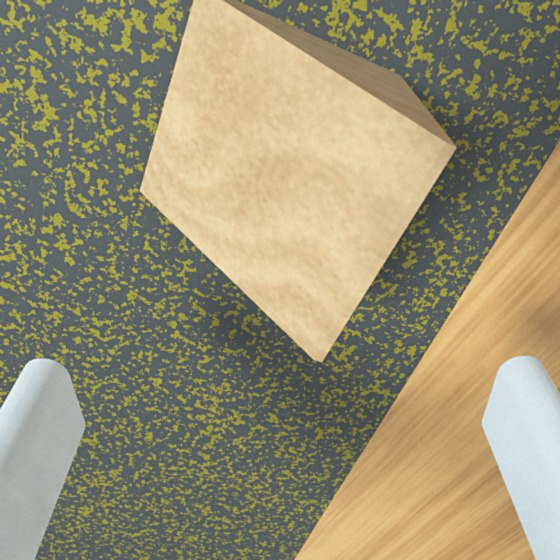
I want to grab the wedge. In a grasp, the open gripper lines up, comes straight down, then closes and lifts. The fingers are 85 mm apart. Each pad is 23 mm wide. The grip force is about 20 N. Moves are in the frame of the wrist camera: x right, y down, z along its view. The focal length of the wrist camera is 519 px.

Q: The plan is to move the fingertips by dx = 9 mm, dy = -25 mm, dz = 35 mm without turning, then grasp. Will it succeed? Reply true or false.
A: false

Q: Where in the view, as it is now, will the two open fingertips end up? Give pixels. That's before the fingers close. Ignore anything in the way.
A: (162, 276) and (471, 275)
